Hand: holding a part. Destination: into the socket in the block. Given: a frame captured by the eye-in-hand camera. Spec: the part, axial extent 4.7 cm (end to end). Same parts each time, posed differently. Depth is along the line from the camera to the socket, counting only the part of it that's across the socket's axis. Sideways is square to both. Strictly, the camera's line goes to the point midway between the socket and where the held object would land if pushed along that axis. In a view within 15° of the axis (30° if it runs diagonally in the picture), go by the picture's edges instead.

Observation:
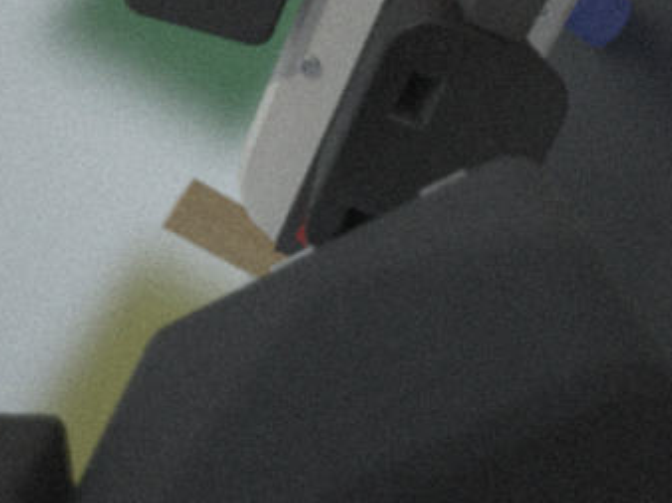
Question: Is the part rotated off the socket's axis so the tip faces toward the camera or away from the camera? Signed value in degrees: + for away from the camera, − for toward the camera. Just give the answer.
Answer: 2
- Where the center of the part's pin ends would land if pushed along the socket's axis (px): (374, 203)

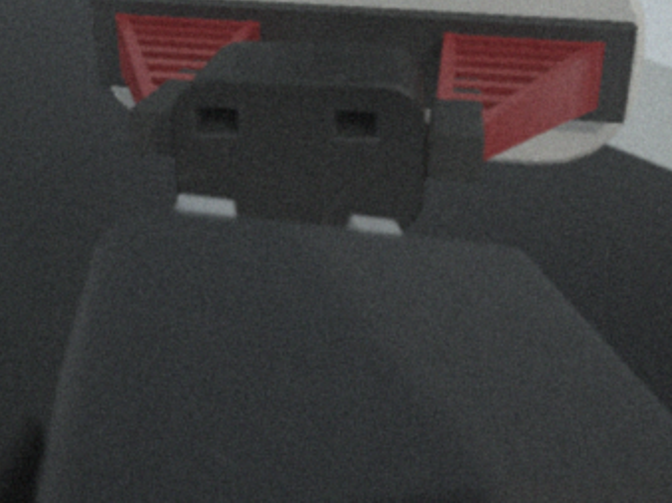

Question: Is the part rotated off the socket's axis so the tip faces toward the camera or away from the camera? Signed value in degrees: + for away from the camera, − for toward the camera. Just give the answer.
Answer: 8
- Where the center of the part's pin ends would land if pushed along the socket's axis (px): (312, 143)
